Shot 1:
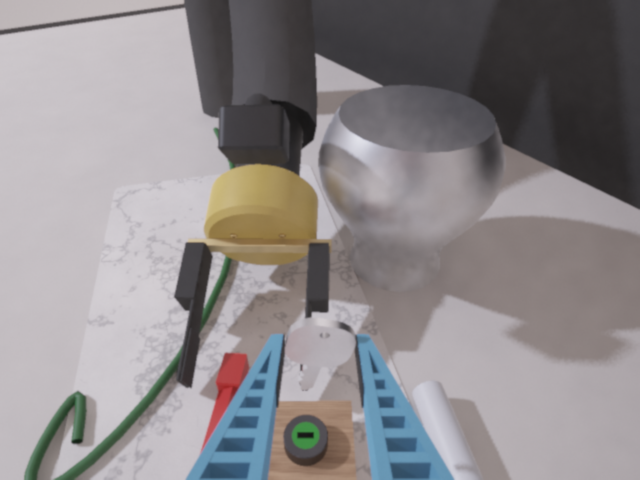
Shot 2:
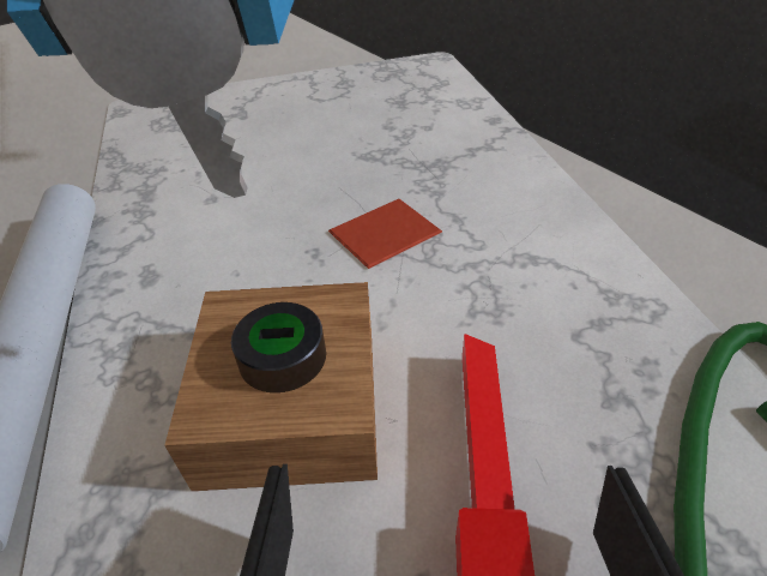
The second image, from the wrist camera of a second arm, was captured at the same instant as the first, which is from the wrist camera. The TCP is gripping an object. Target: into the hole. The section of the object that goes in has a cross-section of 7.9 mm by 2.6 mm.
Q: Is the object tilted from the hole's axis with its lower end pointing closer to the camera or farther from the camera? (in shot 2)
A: closer
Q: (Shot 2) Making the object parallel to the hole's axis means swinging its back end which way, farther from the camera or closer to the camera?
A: closer
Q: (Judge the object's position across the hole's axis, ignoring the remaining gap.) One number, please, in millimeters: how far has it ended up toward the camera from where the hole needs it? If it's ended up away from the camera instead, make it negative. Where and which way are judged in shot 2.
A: +1.1 mm
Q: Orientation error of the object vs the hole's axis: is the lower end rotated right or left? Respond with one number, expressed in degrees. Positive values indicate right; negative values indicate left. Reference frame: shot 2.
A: 12
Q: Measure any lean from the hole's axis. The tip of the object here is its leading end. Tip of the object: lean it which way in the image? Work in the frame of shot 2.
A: Left
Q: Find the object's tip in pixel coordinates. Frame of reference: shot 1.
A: (303, 387)
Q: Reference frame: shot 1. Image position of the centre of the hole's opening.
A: (305, 435)
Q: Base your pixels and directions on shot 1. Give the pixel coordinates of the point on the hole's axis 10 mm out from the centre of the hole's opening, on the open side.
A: (305, 425)
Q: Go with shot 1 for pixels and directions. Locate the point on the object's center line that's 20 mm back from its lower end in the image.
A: (312, 362)
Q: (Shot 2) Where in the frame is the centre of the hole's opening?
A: (276, 333)
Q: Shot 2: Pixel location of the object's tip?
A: (241, 192)
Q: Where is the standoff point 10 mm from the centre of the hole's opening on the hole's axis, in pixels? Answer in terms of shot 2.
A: (269, 305)
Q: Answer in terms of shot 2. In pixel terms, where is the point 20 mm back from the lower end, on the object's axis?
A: (191, 98)
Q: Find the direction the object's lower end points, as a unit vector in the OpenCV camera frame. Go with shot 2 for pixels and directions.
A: [0.26, 0.70, 0.66]
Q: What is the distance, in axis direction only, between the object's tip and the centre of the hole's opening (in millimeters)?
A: 42.8
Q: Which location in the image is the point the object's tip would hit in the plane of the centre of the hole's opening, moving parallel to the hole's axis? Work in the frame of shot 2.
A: (277, 336)
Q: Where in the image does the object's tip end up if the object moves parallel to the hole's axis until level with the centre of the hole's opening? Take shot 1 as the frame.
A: (305, 433)
